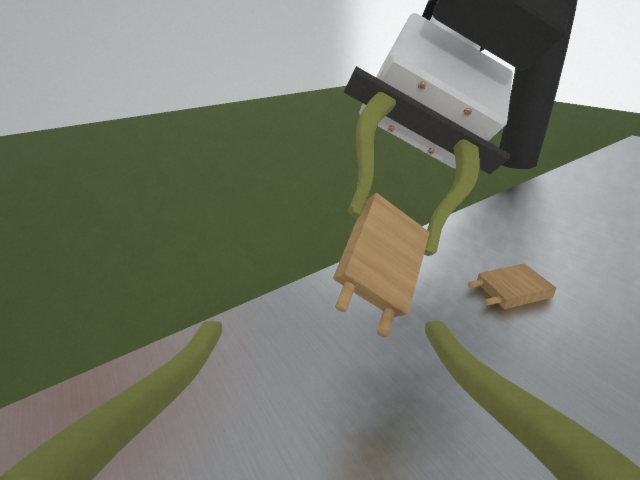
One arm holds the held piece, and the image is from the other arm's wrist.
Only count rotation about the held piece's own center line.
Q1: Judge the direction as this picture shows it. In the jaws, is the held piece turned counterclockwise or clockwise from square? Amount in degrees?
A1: Clockwise, 11°
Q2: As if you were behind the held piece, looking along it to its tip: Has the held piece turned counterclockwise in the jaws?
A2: Yes
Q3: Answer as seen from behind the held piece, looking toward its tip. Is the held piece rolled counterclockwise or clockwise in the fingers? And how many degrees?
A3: Counterclockwise, 11°
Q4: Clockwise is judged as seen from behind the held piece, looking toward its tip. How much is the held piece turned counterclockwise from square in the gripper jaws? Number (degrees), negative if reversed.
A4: 11
